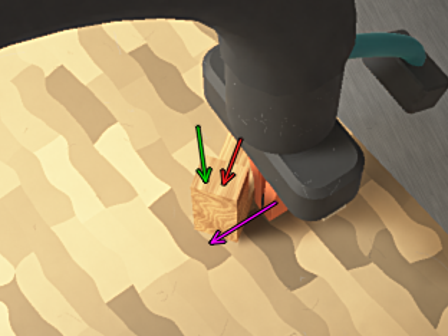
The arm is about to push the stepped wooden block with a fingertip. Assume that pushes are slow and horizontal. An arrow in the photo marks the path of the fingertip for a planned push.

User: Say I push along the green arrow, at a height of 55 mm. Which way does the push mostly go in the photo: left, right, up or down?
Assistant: down

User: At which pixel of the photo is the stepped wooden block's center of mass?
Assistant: (228, 186)

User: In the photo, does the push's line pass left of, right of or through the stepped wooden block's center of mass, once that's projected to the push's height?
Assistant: Left of it

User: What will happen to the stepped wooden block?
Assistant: It slides, and turns counterclockwise by about 30° (seen from above).
